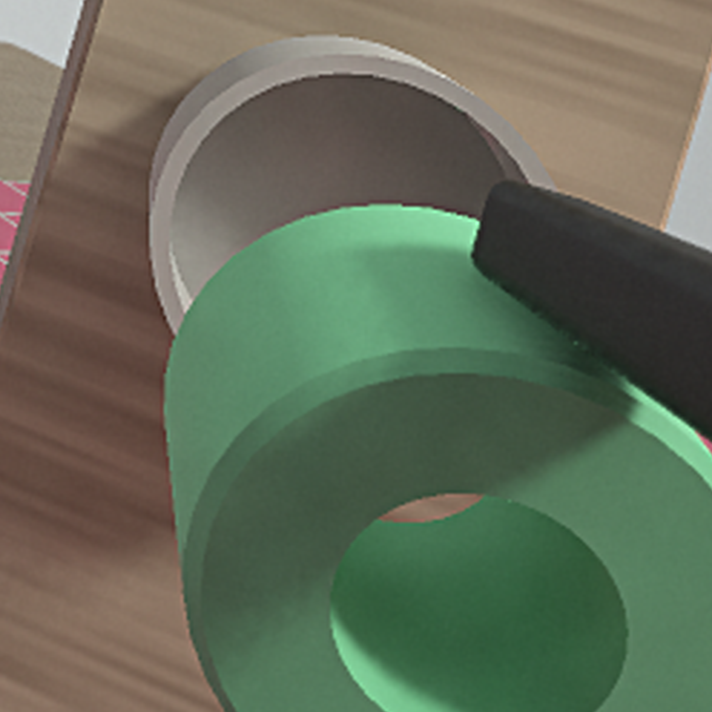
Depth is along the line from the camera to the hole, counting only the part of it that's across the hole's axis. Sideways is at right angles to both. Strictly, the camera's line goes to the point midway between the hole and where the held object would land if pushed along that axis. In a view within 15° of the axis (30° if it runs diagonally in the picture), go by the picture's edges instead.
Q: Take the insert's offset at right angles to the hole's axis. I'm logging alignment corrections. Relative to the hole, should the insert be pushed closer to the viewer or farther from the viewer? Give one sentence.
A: It should be pushed closer to the viewer.

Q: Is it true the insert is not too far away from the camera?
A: No

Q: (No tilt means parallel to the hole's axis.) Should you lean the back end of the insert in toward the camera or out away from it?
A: toward

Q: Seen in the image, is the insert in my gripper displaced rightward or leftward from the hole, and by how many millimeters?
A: Leftward, 3 mm
